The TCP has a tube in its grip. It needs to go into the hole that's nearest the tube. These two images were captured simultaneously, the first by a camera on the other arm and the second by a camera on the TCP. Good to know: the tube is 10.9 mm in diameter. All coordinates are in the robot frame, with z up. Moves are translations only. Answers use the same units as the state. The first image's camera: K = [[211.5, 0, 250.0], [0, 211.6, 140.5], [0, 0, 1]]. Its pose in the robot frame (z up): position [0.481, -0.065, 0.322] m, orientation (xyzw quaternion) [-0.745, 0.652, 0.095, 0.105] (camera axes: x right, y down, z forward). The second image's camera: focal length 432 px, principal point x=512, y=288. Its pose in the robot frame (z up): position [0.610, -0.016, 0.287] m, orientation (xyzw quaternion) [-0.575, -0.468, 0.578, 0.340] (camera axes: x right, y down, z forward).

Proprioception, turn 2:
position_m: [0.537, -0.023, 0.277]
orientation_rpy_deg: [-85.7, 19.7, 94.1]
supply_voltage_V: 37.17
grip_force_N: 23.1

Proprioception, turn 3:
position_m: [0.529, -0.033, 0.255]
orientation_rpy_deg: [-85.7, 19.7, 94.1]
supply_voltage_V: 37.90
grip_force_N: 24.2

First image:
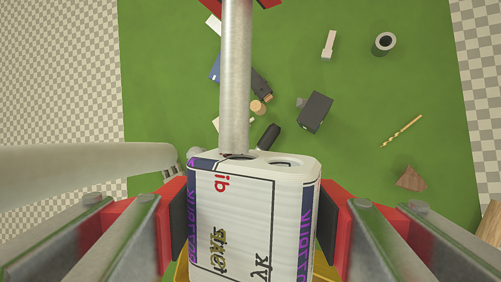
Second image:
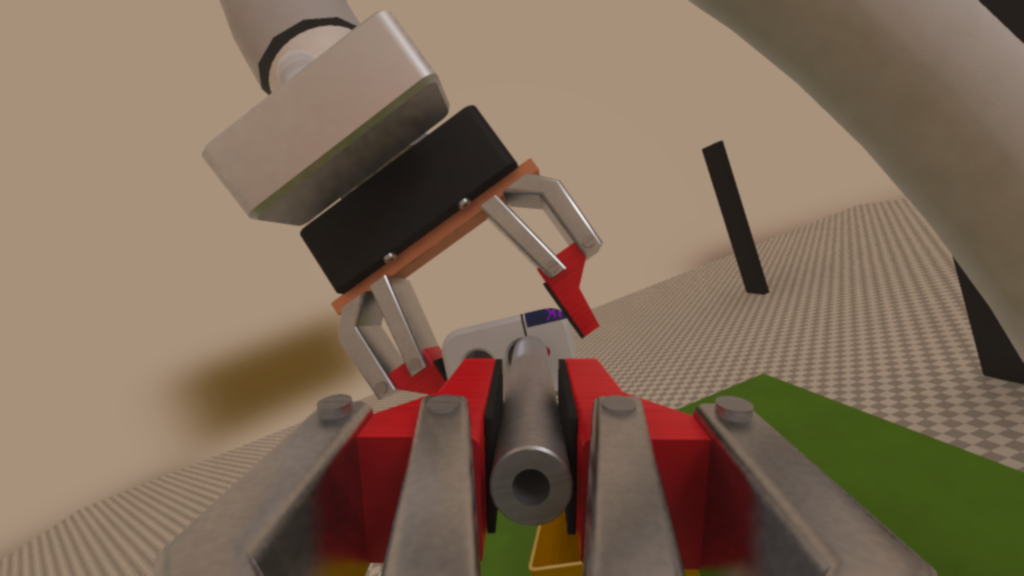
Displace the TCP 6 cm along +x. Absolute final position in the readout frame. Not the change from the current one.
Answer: [0.589, -0.033, 0.255]
